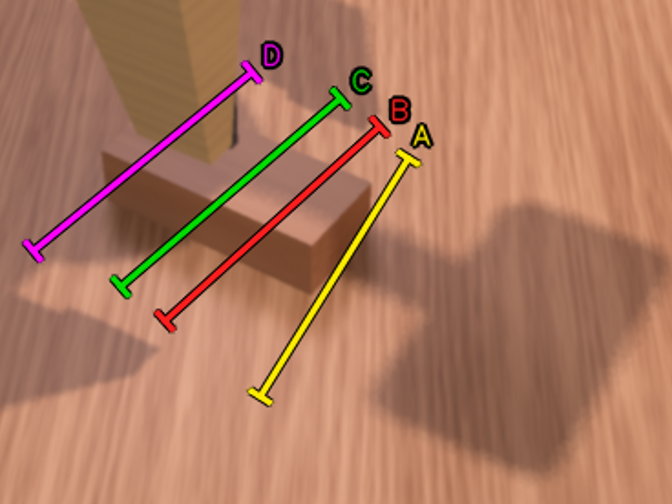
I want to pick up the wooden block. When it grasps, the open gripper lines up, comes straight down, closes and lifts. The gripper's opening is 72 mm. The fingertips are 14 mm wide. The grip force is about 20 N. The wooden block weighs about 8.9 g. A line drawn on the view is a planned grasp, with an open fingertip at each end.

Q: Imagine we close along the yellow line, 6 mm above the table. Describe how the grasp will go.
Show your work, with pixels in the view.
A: Open fingertips: (260, 396) and (408, 158)
Way in: clear.
The fingers overlap it by 7 mm from their tips.
They meet a corner or a slope.
That's too steep for friction to hold.
Answer: It slips out as the fingers close.
